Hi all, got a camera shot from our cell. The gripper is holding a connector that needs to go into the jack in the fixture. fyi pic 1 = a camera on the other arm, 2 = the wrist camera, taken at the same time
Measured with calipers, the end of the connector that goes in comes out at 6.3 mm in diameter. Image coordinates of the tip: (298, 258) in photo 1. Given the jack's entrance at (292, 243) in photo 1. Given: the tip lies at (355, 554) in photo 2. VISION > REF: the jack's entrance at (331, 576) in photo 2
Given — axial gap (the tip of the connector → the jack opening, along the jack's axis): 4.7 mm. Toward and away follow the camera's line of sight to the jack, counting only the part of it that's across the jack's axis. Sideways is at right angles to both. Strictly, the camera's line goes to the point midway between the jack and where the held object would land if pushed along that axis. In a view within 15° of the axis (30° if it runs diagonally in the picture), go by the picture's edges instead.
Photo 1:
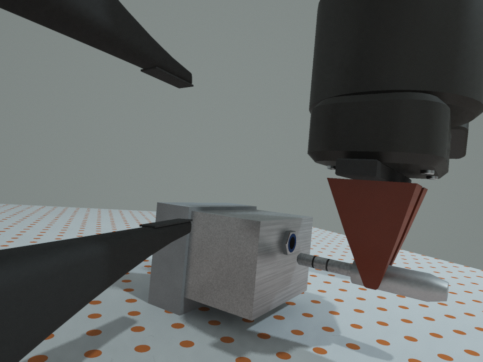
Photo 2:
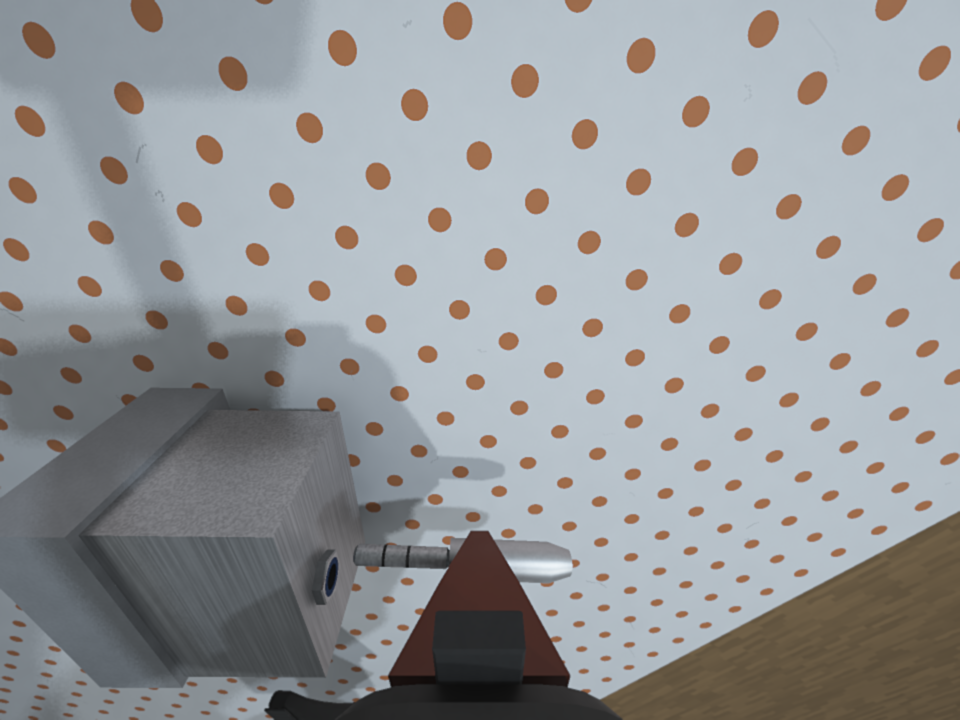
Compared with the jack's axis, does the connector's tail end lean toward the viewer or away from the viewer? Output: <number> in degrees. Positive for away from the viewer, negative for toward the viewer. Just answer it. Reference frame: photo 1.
-3

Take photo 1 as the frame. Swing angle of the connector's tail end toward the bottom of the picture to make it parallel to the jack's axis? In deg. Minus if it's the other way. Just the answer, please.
-1
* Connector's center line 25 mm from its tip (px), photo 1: (344, 268)
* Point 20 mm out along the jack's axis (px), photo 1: (327, 249)
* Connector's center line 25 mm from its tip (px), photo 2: (433, 557)
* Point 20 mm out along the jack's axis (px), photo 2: (398, 577)
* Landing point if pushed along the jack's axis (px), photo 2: (340, 554)
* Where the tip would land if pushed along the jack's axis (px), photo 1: (290, 256)
